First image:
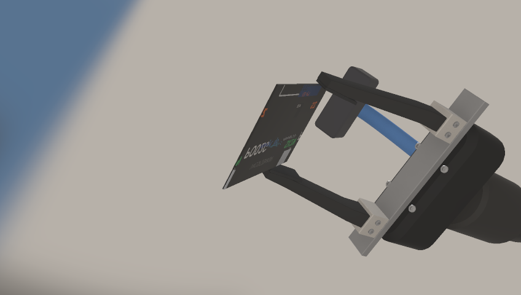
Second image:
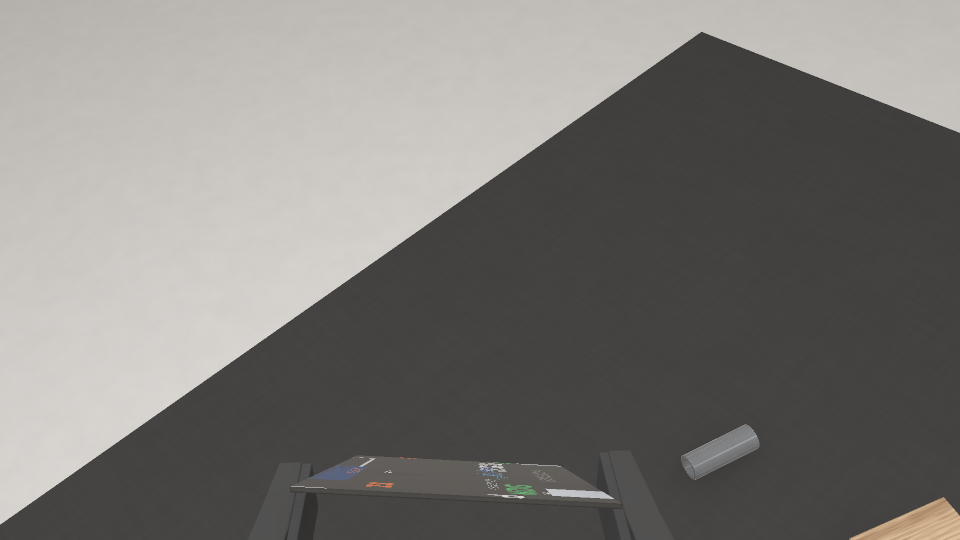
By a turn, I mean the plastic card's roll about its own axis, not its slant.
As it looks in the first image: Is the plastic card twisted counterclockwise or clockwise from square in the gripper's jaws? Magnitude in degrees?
counterclockwise, 5°
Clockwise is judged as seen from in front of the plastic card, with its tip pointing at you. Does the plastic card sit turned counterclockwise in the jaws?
yes
